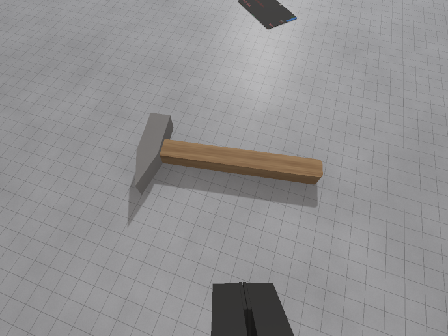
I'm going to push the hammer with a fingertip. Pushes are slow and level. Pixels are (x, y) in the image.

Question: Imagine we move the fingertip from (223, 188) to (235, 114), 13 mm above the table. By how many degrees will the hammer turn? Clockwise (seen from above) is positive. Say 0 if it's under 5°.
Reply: -46

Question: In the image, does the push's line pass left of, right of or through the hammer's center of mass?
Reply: Right of it

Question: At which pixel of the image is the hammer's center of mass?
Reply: (162, 147)
